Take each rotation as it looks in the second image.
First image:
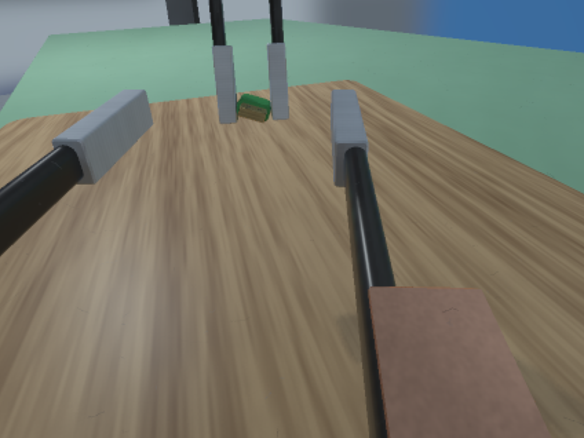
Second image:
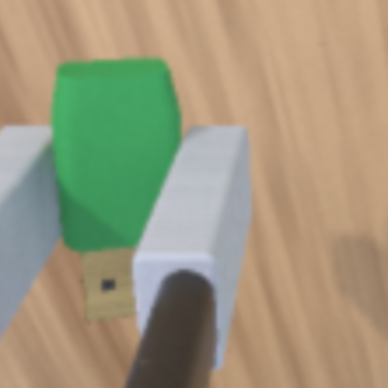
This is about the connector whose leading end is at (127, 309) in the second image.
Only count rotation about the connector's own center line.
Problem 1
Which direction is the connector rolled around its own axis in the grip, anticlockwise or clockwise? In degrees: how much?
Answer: anticlockwise, 19.9 degrees
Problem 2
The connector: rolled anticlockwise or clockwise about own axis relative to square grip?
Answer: anticlockwise
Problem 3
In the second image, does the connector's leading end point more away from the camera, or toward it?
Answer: away
